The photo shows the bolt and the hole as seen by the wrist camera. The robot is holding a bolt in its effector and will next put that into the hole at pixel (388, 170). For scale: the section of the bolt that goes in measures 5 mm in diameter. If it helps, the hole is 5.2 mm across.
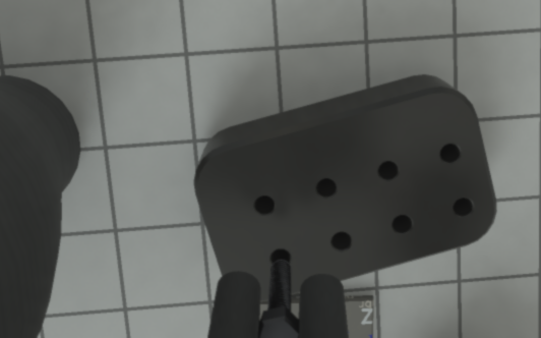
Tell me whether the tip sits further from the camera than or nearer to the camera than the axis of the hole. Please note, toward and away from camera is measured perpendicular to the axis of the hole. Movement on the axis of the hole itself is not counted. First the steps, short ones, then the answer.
Tip at (281, 268), hole at (388, 170)
Gap along the axis ≈ 13.8 mm
Pushed straight in, it lands at (280, 236)
Its miss has a component of 39.1 px further from the camera
Scale that way ≈ 3.6 px/mm
Offset = 39.1 / 3.6 = 10.9 mm
Answer: Further
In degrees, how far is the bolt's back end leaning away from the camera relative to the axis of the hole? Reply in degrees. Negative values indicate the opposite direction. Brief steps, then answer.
Tip at (281, 268)
20 mm back along its center line: (278, 327)
If it were straight, that would be at (281, 330)
The difference has a component of 3.4 px nearer to the camera
At about 4.63 px/mm, that's 3.4 / 4.63 = 0.7 mm
Its back end leans asin(0.7 / 20) = 2° that way, so its tip points further from the camera
Answer: -2
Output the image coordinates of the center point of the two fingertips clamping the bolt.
(279, 299)
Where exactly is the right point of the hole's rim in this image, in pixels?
(398, 168)
